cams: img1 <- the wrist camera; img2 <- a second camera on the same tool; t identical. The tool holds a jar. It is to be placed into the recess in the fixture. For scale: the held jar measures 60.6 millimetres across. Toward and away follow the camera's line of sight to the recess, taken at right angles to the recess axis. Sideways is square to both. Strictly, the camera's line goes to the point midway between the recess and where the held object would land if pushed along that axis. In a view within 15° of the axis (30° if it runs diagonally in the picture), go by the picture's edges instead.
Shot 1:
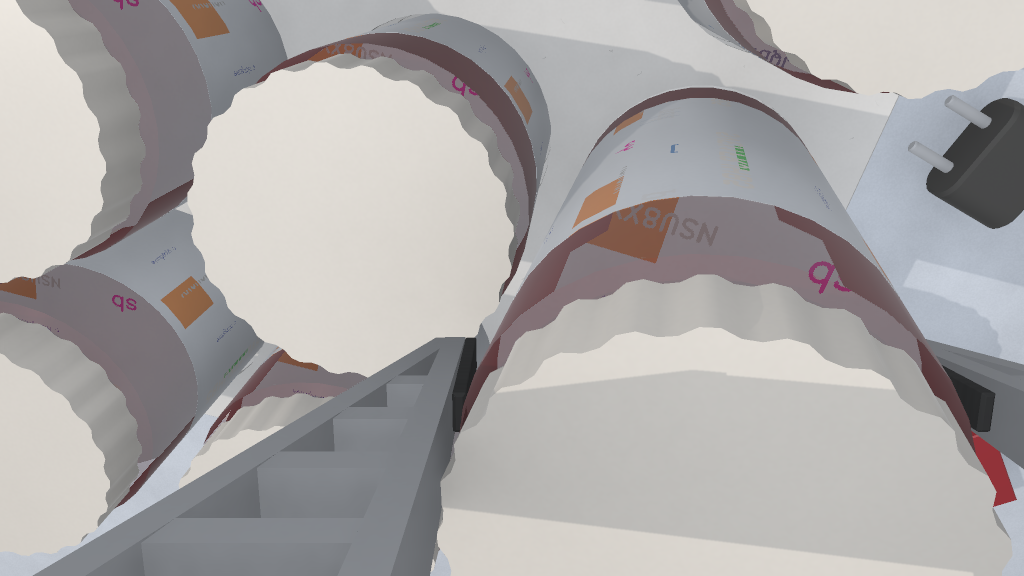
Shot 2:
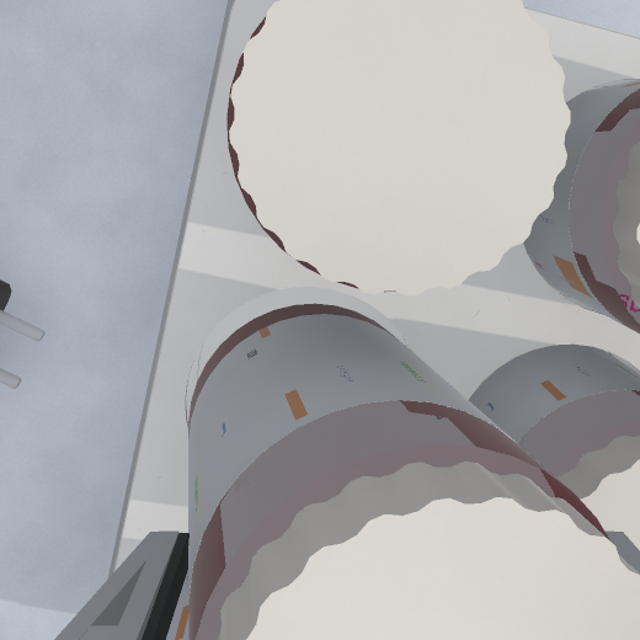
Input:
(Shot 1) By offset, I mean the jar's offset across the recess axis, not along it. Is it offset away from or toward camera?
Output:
Toward
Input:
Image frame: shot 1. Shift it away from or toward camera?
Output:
Away
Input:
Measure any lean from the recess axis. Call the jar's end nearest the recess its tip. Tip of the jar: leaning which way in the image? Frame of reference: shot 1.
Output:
Right
